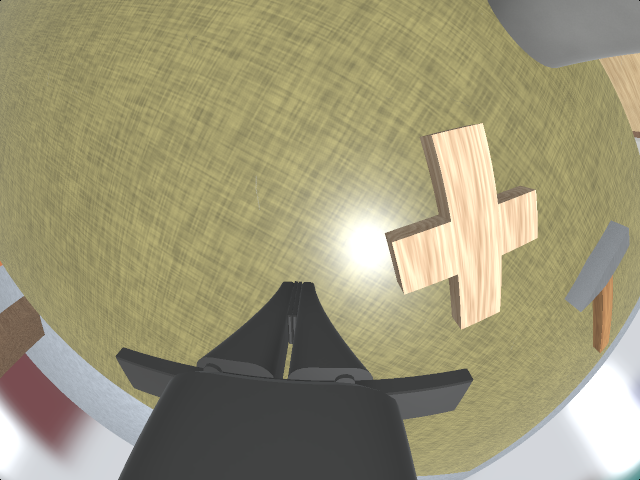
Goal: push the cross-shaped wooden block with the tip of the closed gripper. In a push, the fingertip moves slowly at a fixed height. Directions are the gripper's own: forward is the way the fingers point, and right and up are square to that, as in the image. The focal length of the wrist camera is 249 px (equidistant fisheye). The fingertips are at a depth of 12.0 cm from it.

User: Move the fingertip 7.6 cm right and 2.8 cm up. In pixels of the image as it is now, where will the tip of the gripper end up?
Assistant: (453, 245)

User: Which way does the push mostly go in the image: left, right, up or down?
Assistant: right

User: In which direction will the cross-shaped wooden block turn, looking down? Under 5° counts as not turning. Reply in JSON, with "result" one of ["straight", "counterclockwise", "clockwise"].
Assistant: {"result": "straight"}

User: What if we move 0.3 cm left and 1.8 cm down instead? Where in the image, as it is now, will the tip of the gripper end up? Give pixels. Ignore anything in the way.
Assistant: (293, 322)

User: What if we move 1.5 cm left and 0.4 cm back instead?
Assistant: (266, 297)

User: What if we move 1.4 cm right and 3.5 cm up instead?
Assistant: (329, 227)
